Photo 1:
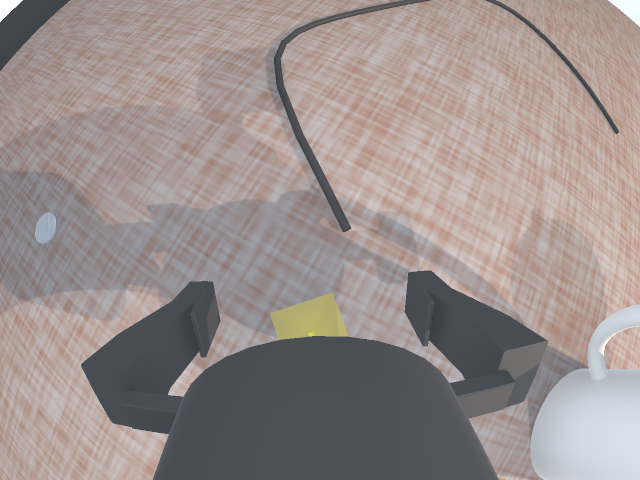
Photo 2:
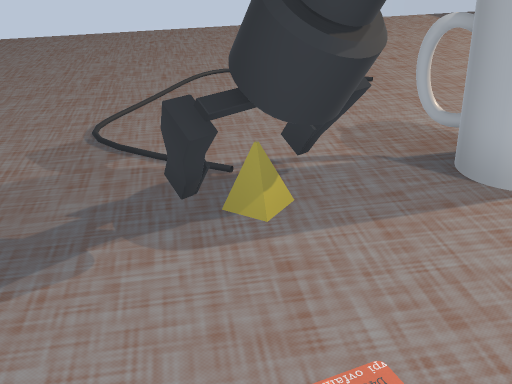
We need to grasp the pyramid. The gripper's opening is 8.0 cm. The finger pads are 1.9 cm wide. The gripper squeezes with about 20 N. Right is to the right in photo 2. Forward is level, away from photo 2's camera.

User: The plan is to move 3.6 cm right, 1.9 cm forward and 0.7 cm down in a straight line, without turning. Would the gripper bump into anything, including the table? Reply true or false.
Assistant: true
